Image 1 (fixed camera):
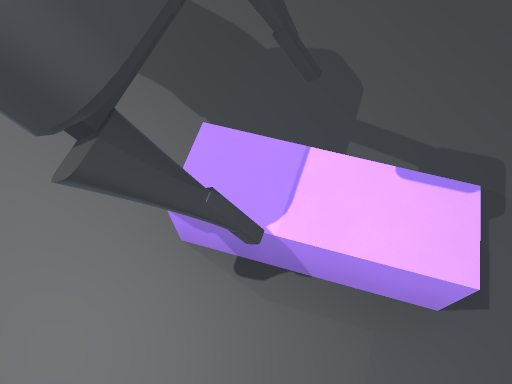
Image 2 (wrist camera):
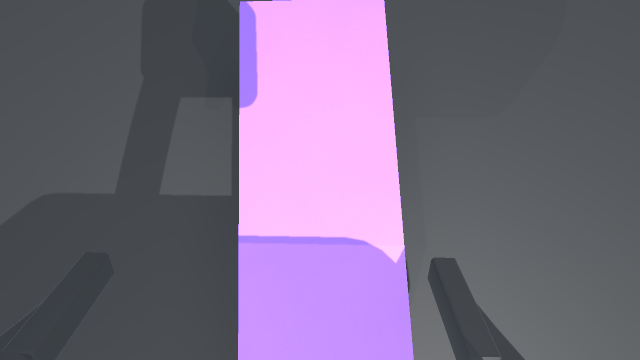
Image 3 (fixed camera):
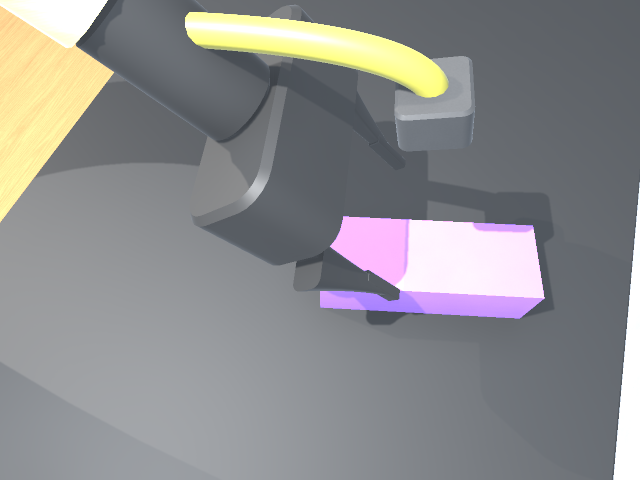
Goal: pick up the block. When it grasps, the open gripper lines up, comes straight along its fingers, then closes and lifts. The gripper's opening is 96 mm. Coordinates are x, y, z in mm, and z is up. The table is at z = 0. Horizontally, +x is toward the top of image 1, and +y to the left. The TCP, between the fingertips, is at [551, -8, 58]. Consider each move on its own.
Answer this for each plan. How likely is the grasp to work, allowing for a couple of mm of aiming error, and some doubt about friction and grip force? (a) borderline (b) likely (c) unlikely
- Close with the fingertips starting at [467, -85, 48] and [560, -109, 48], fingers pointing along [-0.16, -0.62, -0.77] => c
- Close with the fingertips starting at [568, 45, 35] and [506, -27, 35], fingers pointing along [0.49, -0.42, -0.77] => c
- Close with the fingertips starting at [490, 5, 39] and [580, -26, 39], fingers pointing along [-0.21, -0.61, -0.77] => b
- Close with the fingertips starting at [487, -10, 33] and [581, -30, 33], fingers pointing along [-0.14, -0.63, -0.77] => b
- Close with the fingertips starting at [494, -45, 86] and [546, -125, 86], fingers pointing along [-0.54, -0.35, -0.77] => c
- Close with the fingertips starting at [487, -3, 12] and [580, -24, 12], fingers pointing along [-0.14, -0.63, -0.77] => b
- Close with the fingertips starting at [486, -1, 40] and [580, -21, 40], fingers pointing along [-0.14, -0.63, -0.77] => b
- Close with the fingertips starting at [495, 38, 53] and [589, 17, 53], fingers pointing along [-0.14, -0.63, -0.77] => c
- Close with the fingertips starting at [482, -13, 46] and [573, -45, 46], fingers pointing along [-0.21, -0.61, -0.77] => a
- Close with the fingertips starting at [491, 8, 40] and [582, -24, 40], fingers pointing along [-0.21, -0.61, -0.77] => b
